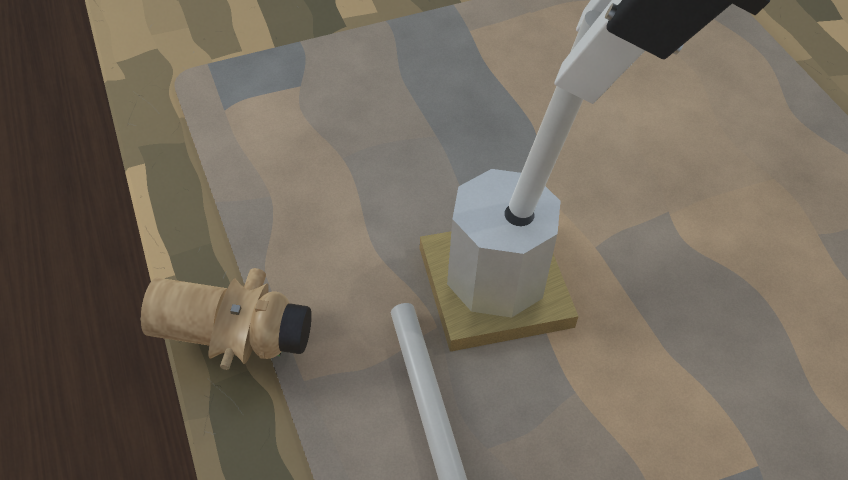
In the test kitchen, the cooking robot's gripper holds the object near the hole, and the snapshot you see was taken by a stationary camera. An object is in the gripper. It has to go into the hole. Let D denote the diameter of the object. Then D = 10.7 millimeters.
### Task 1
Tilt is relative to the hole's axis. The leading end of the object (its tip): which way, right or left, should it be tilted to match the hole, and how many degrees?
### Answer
Right, 9°

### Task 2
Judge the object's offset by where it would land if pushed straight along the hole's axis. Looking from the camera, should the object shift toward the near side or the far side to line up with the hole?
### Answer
Near side

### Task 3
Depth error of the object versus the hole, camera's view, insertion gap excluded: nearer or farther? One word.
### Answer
farther

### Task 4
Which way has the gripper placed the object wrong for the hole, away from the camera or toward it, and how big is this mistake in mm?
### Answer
Away from the camera, 2 mm.
